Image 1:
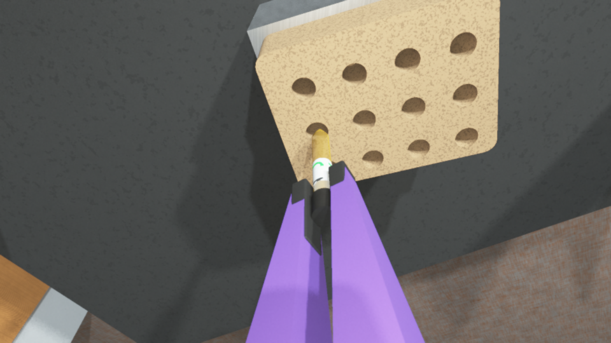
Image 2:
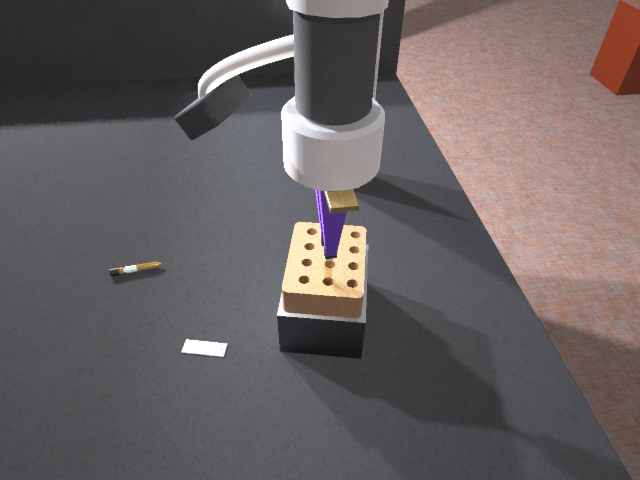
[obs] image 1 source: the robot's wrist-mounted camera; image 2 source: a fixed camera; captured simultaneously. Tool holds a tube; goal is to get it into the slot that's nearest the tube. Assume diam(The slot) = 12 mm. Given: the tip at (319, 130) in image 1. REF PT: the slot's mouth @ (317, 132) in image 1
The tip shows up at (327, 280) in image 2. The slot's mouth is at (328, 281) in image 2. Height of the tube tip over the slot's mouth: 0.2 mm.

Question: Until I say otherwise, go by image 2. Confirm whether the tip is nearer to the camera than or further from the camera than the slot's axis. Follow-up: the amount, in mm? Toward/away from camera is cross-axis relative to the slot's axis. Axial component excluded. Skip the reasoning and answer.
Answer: 1.6 mm further

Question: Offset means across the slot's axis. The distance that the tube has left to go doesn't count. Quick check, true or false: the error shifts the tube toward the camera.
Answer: False

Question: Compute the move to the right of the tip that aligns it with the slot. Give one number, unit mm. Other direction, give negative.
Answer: 0.5

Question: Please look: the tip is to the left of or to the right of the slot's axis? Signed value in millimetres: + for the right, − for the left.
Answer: -0.5

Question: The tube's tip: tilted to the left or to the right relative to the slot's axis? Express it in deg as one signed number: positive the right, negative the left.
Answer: 0.0

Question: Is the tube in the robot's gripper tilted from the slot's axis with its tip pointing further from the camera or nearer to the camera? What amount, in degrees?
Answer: 0.0°
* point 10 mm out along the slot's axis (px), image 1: (317, 142)
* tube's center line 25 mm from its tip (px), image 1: (321, 157)
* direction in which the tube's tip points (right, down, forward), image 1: [0.00, -0.58, 0.81]
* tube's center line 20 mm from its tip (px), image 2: (328, 266)
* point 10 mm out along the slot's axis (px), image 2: (328, 274)
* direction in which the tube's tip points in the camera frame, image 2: [-0.01, 0.73, 0.68]
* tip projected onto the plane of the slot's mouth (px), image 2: (327, 280)
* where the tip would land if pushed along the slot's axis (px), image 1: (319, 130)
